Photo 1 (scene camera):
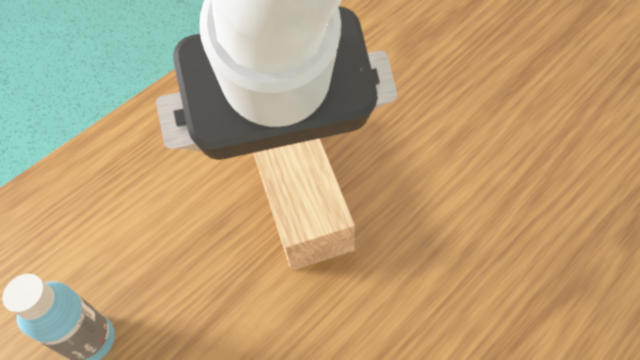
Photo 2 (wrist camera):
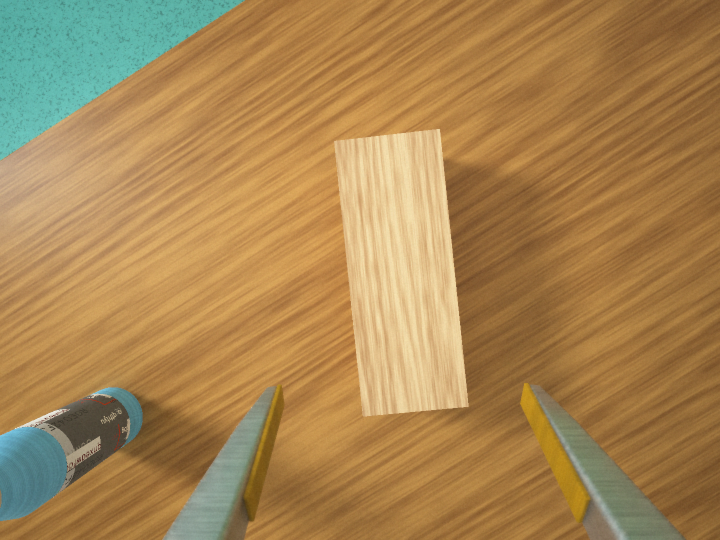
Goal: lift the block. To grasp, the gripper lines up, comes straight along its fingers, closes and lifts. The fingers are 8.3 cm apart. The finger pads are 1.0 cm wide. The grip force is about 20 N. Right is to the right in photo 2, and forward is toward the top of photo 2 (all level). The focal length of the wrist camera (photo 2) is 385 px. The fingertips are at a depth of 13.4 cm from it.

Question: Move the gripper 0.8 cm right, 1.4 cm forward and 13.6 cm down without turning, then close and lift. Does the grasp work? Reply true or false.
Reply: true

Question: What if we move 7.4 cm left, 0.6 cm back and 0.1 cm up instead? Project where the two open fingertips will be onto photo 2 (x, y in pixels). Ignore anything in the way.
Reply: (74, 410) and (307, 409)

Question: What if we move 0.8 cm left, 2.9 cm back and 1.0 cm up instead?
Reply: (252, 491) and (509, 492)

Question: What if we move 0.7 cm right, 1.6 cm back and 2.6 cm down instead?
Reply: (314, 411) and (514, 410)

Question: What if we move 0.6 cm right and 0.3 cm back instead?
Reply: (300, 404) and (539, 403)
